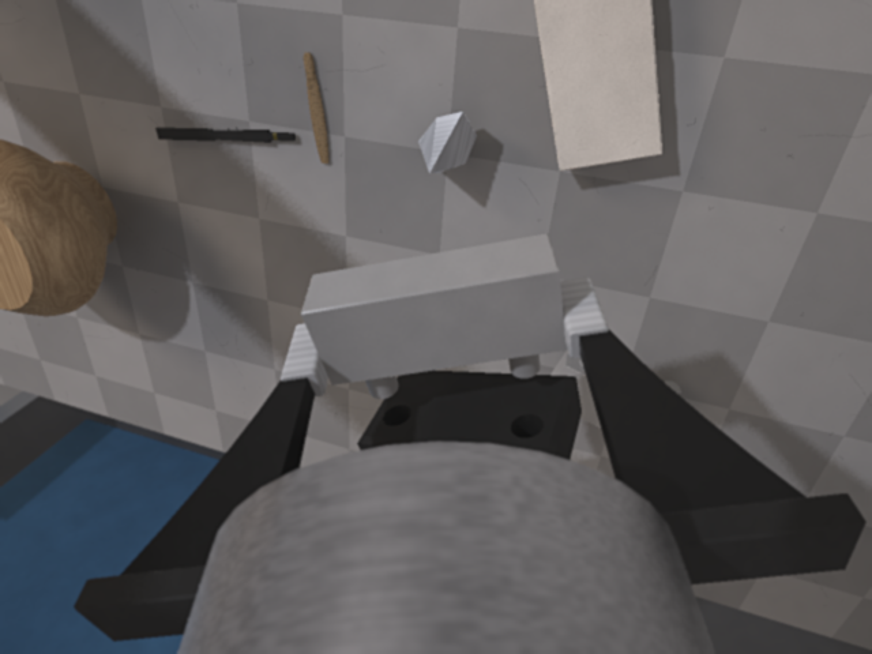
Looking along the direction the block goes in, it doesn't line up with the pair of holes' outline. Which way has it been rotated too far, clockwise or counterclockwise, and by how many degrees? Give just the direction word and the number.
counterclockwise 20
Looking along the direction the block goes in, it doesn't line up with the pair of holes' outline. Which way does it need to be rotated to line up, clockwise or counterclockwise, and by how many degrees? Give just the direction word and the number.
clockwise 20
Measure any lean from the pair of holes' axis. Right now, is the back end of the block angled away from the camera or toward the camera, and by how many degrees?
Toward the camera, 5 degrees
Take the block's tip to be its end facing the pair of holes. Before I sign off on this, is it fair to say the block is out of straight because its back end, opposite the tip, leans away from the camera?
No
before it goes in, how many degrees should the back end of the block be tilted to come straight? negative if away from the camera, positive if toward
-5°
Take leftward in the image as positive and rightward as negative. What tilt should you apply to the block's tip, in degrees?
-2°
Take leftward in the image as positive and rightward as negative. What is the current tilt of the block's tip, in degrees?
2°
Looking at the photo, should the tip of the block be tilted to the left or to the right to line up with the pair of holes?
To the right.
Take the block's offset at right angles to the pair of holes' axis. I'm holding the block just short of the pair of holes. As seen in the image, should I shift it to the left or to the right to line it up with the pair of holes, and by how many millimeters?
To the left, 2.3 mm
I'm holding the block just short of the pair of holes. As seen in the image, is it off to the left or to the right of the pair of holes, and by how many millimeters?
To the right, 2.3 mm
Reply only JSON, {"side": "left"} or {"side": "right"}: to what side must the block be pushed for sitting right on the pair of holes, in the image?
{"side": "left"}
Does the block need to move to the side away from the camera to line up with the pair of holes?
No
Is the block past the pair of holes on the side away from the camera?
Yes
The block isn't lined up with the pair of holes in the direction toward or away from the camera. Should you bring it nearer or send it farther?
Nearer
